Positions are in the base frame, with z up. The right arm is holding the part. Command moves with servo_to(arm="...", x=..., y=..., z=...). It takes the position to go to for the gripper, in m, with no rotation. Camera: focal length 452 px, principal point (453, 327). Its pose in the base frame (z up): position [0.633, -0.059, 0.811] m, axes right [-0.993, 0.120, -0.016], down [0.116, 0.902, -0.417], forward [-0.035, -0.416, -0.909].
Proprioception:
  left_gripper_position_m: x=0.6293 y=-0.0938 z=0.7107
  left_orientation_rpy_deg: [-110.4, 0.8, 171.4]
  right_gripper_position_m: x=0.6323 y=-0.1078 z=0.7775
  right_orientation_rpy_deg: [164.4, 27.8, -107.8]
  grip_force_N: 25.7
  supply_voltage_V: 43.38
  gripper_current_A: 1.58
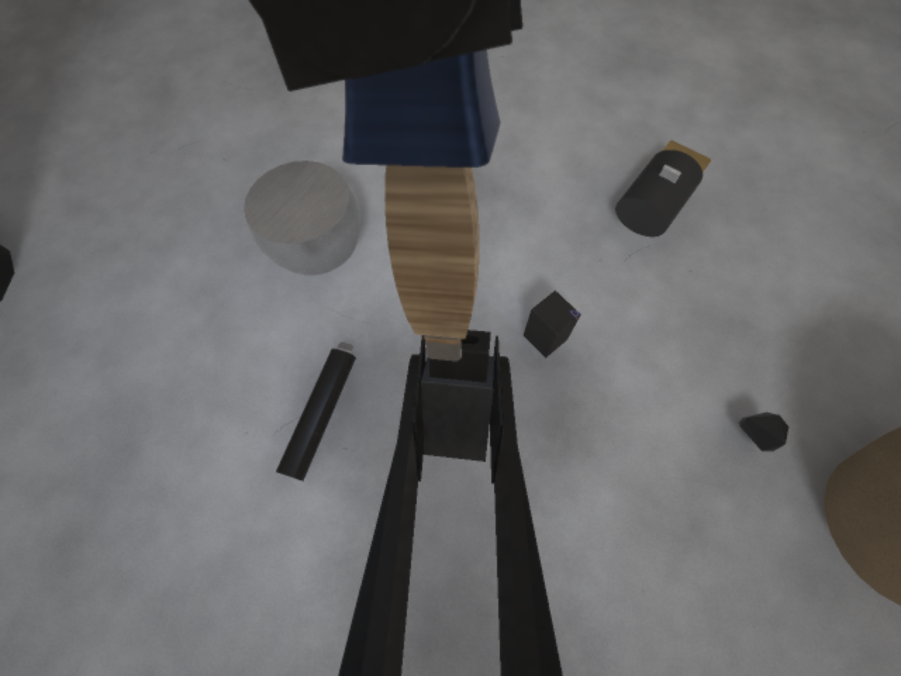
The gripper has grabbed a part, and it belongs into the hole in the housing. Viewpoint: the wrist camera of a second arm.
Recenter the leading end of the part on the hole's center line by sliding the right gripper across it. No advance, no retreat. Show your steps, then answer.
Now at x=0.6323 y=-0.1078 z=0.7775
Move by x=-0.0038 y=-0.0046 z=-0.0028
x: 0.6323 - 0.0038 = 0.6285
y: -0.1078 - 0.0046 = -0.1124
z: 0.7775 - 0.0028 = 0.7747
Answer: servo_to(arm="right", x=0.6285, y=-0.1124, z=0.7747)
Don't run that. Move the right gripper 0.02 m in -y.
servo_to(arm="right", x=0.6323, y=-0.1278, z=0.7775)
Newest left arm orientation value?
[-110.4, 0.8, 171.4]
